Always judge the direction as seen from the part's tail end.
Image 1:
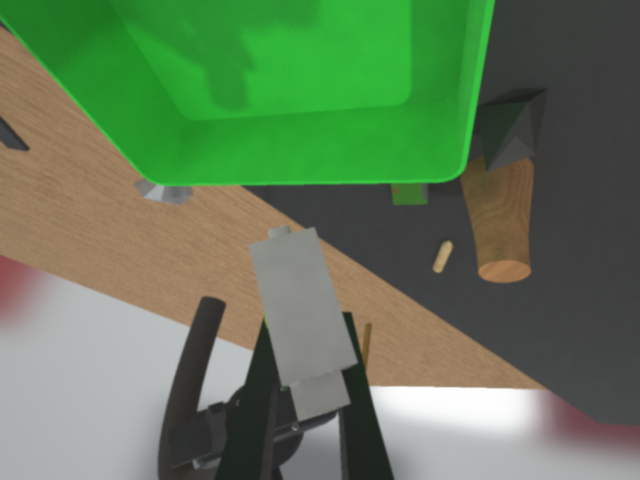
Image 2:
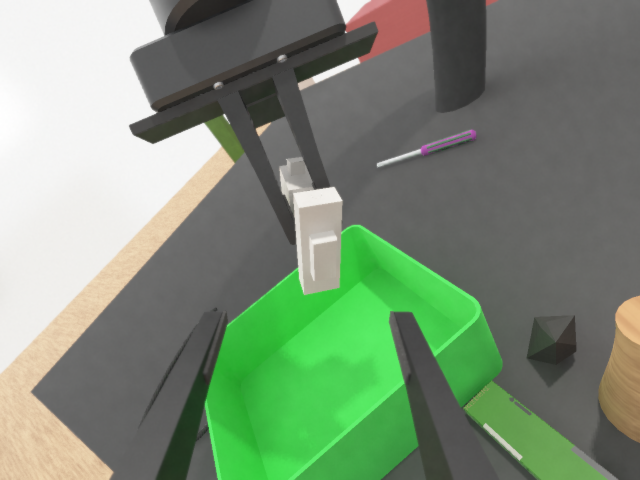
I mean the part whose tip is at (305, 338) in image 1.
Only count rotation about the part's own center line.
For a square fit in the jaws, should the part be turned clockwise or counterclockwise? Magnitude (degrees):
16° clockwise
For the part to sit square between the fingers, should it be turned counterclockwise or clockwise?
clockwise
